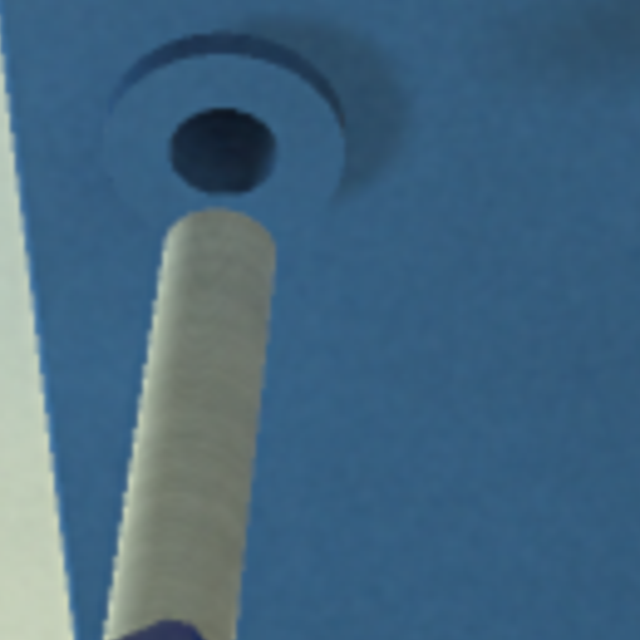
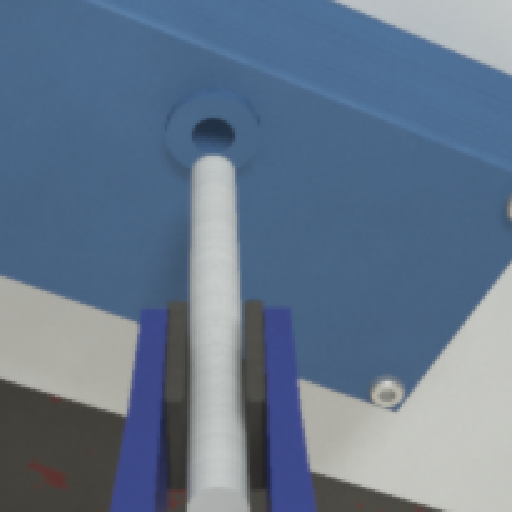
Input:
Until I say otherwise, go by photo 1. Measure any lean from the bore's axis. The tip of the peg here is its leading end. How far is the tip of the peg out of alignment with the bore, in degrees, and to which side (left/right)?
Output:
3 degrees, right
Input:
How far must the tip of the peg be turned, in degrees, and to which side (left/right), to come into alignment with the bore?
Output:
3 degrees, left
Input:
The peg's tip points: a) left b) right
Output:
b
